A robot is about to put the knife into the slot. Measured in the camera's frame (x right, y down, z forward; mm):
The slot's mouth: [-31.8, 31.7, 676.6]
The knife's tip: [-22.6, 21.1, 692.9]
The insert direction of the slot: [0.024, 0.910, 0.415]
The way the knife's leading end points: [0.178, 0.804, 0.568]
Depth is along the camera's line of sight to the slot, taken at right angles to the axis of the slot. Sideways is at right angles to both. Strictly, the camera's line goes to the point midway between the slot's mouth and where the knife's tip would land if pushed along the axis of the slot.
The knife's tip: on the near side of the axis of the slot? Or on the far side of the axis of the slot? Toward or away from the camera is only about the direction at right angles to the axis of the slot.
Far side
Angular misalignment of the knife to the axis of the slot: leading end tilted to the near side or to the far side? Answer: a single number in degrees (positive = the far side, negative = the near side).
10
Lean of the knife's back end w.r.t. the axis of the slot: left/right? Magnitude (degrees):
9° left
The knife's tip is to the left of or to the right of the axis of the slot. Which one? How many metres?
0.0103 m right
